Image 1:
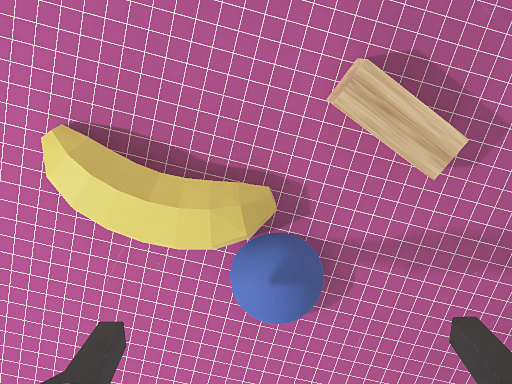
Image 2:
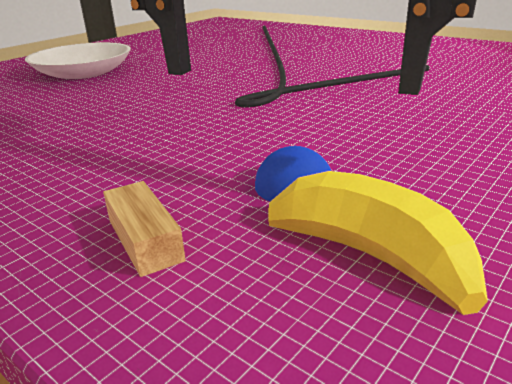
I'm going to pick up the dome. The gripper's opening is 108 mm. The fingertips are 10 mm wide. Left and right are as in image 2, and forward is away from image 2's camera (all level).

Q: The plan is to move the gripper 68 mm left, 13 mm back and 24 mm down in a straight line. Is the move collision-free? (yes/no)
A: yes
